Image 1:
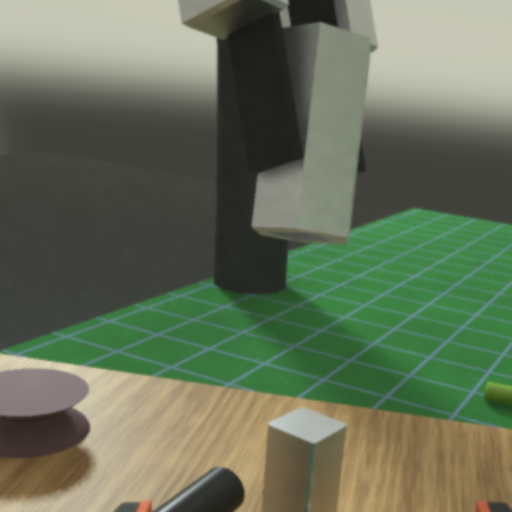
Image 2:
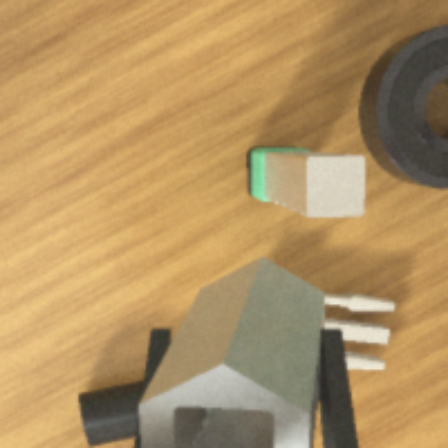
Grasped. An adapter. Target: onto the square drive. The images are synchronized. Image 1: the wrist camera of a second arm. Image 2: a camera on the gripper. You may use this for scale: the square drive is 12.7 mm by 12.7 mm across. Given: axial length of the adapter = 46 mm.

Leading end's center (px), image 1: (301, 236)
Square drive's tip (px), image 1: (307, 424)
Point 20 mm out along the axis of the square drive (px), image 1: (316, 336)
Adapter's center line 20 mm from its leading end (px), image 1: (311, 152)
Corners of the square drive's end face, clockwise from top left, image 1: (266, 423), (301, 406), (348, 424), (314, 443)
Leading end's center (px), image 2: (262, 324)
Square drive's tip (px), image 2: (336, 186)
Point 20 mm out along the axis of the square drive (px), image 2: (361, 192)
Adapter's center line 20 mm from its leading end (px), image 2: (248, 370)
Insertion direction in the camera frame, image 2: [-0.15, -0.25, 0.96]
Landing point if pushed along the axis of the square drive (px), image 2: (236, 291)
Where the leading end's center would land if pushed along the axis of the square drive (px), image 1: (289, 369)
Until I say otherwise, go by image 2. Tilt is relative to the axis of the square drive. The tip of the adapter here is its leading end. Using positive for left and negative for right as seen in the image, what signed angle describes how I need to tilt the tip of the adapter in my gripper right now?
16°
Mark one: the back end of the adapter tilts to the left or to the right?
left
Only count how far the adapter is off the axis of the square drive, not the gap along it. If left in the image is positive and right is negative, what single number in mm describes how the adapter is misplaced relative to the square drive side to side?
+21.6 mm
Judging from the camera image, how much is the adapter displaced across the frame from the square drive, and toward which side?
21.6 mm toward the left
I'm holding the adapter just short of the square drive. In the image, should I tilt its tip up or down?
Down
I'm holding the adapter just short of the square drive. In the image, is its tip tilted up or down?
Up
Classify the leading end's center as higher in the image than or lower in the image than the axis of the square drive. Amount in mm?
Lower, 22.0 mm
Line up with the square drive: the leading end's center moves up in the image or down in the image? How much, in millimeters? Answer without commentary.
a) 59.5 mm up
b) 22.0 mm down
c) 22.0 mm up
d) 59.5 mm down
c
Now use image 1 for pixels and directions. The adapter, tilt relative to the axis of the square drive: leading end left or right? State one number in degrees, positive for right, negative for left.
-1
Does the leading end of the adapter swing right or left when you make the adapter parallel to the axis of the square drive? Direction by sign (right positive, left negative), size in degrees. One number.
1
